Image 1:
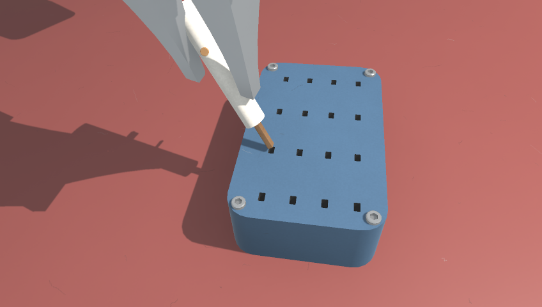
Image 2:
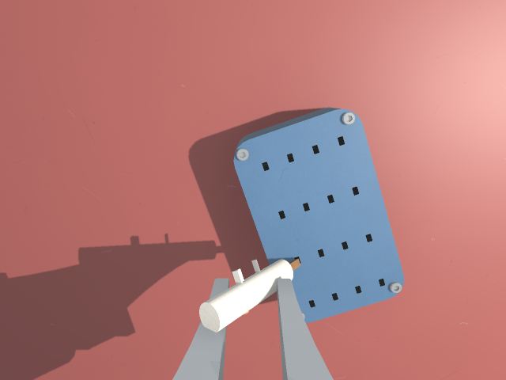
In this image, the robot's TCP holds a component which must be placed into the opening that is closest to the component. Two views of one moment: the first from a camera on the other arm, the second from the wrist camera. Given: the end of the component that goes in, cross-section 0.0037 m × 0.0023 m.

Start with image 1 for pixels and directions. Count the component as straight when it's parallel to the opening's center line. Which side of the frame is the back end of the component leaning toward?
Left
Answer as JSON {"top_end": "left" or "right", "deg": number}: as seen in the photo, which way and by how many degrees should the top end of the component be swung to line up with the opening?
{"top_end": "right", "deg": 27}
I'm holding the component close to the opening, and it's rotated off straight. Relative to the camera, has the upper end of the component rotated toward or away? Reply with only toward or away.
away
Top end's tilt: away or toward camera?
away
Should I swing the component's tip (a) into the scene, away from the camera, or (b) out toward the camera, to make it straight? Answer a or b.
a
